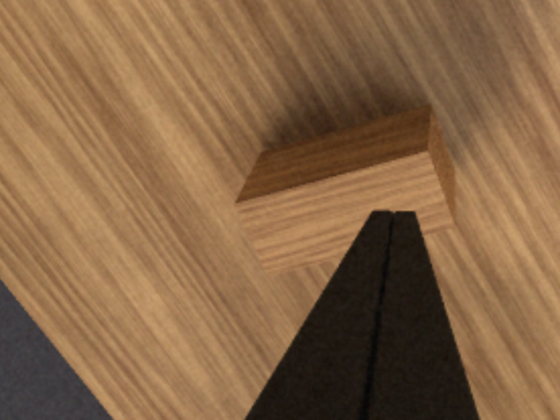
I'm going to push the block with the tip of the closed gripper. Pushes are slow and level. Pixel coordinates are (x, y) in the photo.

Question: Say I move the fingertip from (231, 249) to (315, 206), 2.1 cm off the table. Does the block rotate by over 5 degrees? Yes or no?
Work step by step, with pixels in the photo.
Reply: In the photo, it goes mostly right.
The center of mass is at (352, 187).
The push's line passes through the center of mass.
Pushing right, through the center of mass, slides it with almost no turn.
Answer: No
